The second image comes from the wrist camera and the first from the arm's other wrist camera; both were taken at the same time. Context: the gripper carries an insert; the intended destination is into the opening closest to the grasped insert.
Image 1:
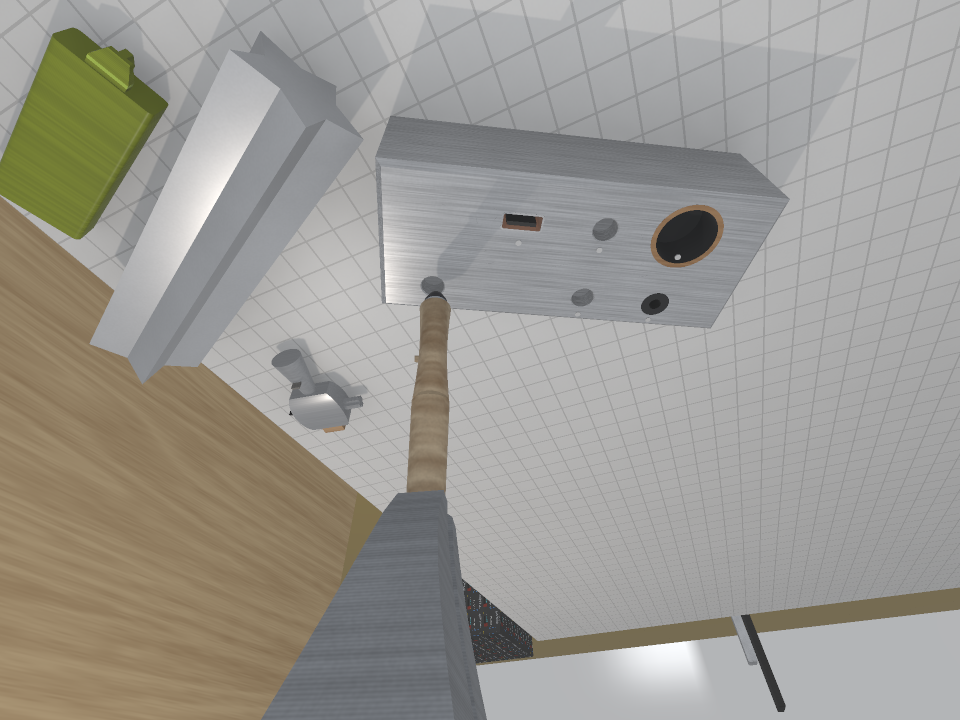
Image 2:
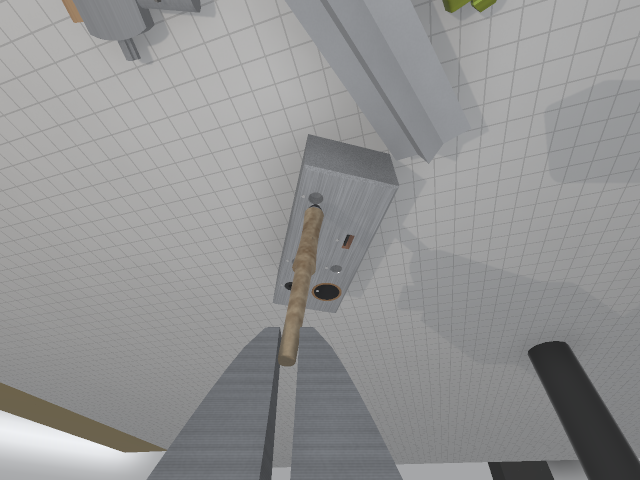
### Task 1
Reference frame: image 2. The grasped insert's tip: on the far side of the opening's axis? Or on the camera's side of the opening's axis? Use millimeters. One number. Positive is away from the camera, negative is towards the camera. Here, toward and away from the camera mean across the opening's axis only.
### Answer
+1.5
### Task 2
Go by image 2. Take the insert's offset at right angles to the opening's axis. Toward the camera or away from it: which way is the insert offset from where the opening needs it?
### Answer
Away
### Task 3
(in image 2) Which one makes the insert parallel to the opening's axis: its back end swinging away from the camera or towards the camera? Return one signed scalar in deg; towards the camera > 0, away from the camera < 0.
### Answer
0
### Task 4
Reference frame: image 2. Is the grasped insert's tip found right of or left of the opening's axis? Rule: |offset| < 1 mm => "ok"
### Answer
ok
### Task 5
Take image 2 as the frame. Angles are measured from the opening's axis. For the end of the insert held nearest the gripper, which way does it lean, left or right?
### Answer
left
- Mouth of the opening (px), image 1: [432, 286]
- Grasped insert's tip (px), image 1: [436, 296]
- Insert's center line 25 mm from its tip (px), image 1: [433, 349]
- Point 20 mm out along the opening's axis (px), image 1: [429, 322]
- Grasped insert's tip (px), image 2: [315, 207]
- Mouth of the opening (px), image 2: [315, 198]
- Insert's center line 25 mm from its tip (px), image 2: [309, 238]
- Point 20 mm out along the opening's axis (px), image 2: [314, 221]
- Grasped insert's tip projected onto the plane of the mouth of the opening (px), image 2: [316, 201]
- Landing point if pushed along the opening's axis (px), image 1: [436, 285]
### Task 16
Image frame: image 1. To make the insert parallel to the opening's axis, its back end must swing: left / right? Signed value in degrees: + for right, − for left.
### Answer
-1
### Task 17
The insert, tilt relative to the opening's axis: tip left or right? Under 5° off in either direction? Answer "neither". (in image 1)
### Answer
neither
